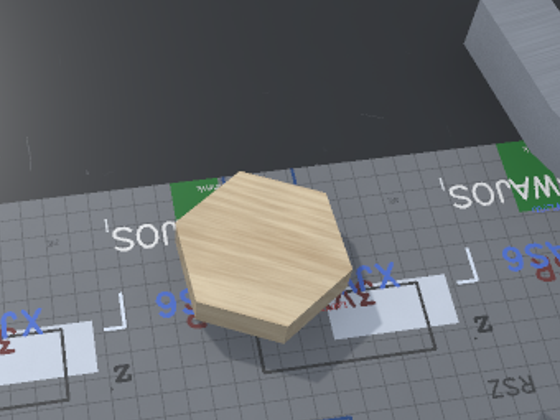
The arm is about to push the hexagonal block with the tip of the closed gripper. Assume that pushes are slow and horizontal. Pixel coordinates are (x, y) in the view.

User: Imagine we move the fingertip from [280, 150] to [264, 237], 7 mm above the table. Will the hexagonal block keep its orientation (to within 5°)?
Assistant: Yes.

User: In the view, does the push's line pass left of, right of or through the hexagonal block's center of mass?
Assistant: Through it

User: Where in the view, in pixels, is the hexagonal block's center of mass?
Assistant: [261, 255]

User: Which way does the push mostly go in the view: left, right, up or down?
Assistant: down
